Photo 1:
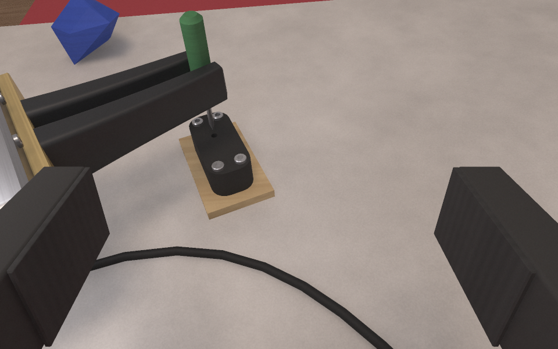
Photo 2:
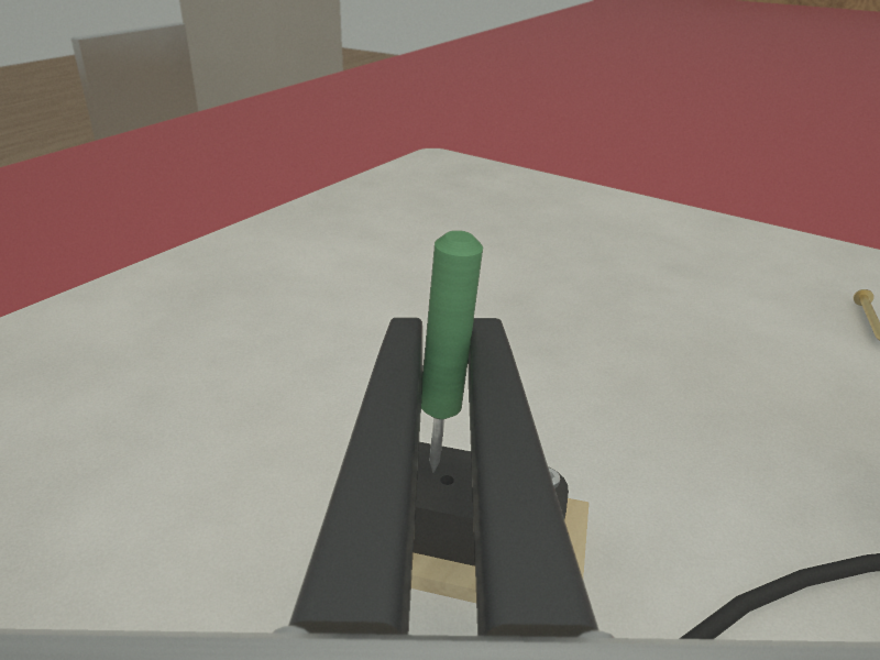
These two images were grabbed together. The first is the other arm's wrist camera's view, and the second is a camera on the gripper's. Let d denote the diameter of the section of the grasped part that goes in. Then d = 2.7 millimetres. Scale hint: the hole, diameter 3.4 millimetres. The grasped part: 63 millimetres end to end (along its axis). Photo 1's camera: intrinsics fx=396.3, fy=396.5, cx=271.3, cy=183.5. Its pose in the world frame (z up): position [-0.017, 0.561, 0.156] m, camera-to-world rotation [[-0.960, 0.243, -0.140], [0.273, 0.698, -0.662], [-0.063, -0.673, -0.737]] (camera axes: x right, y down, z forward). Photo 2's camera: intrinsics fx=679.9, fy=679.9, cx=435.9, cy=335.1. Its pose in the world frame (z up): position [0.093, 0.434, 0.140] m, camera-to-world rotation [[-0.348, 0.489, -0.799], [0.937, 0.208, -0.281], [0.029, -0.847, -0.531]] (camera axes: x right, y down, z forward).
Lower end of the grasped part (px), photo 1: (212, 129)
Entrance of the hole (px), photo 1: (214, 135)
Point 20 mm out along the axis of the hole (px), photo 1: (207, 104)
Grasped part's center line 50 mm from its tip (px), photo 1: (195, 43)
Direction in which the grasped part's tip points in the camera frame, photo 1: [0.03, 0.64, 0.77]
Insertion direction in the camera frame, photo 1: [0.06, 0.67, 0.74]
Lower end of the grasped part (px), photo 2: (433, 472)
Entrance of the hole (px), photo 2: (447, 480)
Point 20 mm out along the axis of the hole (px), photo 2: (450, 416)
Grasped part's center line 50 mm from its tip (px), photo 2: (453, 295)
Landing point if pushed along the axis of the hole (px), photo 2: (433, 475)
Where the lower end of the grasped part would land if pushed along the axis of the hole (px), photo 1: (213, 131)
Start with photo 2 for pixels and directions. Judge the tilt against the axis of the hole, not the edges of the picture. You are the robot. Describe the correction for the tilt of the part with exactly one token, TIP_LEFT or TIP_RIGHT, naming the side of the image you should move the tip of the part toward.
TIP_RIGHT
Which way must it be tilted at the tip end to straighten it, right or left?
right
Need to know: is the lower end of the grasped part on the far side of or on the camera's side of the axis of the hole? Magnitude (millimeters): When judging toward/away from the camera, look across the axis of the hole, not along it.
Far side, 1 mm
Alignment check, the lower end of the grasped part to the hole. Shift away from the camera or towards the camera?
Towards
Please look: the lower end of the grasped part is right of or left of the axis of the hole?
Left
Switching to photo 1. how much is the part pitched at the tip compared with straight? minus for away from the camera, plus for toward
-3°
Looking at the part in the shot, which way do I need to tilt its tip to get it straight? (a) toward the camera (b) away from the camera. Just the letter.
a
